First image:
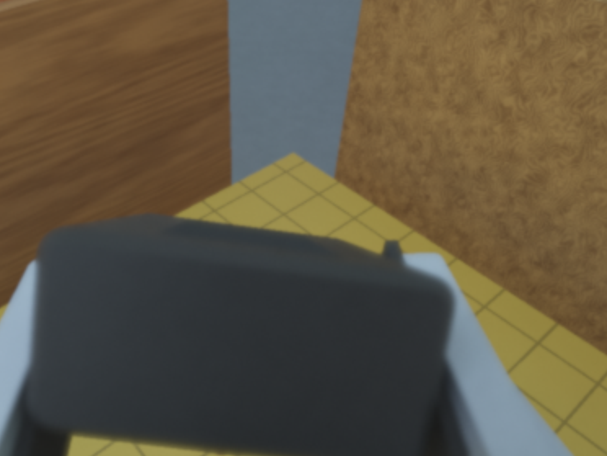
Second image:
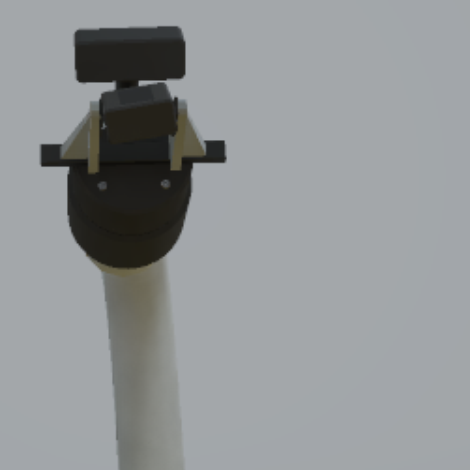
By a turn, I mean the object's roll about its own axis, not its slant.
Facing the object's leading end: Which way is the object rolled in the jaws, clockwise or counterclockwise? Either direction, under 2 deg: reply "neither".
counterclockwise

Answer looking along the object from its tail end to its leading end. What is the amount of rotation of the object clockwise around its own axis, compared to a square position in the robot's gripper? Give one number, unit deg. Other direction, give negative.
8.5
